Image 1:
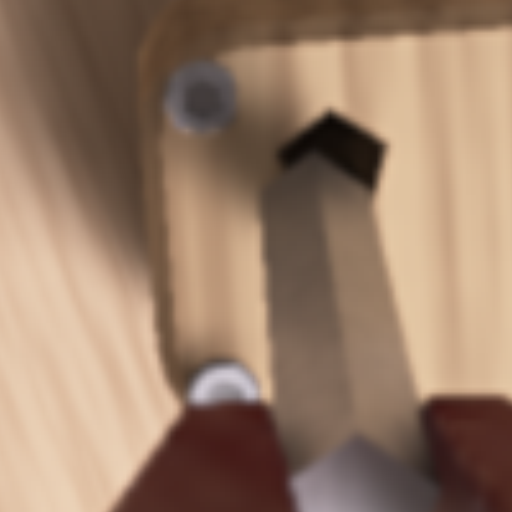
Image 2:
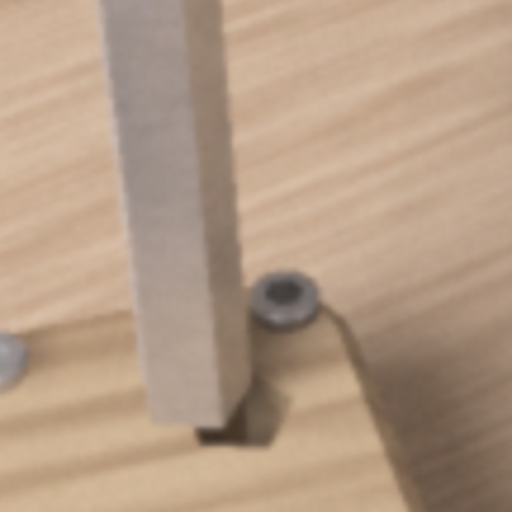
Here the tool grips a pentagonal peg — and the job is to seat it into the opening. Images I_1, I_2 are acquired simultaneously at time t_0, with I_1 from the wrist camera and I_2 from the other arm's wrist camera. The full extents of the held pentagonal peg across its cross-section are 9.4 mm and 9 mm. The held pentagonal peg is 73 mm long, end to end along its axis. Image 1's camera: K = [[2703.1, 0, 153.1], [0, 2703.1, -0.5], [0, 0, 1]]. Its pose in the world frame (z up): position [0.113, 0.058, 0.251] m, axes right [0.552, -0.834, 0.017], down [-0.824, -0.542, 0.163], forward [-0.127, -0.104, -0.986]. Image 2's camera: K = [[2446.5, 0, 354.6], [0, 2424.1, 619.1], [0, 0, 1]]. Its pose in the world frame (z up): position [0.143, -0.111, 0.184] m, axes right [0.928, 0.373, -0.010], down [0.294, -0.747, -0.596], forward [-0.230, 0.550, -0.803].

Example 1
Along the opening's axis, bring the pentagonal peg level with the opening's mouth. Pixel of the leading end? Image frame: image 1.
(312, 205)
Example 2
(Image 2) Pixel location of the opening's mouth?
(238, 410)
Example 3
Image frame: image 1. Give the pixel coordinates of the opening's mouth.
(333, 166)
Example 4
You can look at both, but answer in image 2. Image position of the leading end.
(194, 392)
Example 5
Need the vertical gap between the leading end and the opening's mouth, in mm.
1.3 mm
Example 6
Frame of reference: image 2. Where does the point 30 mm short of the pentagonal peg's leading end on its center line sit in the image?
(165, 115)
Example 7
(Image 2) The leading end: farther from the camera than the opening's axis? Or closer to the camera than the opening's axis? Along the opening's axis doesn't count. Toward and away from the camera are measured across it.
farther
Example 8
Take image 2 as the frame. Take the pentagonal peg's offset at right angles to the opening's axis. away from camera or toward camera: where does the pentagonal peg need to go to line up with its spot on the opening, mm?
toward camera, 1.4 mm
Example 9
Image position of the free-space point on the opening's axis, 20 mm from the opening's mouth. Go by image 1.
(354, 223)
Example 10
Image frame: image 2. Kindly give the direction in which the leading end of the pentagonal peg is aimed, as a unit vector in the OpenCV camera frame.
[0.02, 0.63, 0.78]
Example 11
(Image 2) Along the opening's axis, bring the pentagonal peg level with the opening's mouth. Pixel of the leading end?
(195, 402)
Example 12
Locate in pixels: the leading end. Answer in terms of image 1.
(313, 209)
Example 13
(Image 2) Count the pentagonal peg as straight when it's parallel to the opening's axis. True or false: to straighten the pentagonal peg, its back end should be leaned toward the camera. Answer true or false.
true
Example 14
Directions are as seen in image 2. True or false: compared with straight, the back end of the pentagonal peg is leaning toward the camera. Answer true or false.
false
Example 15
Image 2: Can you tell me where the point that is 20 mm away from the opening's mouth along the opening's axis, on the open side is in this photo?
(225, 242)
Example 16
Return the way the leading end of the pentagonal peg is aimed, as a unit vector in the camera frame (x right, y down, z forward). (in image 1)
[0.02, -0.17, 0.99]
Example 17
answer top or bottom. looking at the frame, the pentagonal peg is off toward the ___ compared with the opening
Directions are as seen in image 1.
bottom
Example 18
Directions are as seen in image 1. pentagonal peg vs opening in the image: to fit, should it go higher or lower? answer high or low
high
